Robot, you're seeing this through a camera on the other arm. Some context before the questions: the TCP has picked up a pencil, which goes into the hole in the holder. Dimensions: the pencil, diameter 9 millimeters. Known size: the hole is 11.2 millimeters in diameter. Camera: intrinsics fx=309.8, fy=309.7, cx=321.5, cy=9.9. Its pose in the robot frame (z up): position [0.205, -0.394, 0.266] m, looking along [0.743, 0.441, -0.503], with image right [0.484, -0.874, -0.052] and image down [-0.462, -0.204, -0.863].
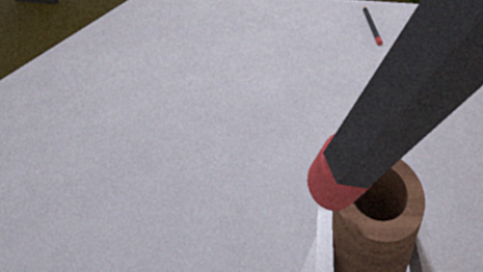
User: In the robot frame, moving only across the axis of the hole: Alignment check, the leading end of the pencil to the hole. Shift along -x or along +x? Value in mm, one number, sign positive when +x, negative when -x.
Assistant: 7.1
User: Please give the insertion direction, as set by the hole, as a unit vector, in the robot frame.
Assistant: [-0.03, 0.04, -1.00]
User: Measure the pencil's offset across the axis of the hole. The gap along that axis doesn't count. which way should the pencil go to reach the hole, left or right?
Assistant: right
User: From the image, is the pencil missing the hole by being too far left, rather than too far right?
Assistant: Yes
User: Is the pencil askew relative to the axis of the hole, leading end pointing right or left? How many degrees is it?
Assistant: left, 16.7°
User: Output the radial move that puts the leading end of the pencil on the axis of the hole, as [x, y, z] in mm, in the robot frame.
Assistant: [7.1, -6.7, -0.5]
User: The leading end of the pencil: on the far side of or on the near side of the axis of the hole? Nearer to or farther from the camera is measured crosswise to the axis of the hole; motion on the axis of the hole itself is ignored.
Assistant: near side
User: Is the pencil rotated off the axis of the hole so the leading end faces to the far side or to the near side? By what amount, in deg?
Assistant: far side, 10.9°
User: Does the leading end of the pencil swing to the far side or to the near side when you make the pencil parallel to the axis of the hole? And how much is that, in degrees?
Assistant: near side, 10.9°
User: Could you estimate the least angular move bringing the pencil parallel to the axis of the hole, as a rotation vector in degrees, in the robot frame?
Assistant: [-19, 5, 1]
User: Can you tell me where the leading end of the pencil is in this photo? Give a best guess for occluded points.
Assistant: [331, 182]
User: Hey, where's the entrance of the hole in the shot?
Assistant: [378, 189]
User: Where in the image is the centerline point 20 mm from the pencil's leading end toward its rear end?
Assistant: [372, 132]
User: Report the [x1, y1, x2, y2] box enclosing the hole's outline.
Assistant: [349, 163, 408, 221]
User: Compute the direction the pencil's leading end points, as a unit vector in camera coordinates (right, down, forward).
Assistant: [-0.25, 0.70, 0.67]
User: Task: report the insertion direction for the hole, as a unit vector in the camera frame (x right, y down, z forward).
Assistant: [0.00, 0.87, 0.50]
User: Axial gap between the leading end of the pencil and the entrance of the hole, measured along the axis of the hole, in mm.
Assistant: 7.3 mm
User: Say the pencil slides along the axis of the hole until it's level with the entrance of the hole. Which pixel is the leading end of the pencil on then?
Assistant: [330, 206]
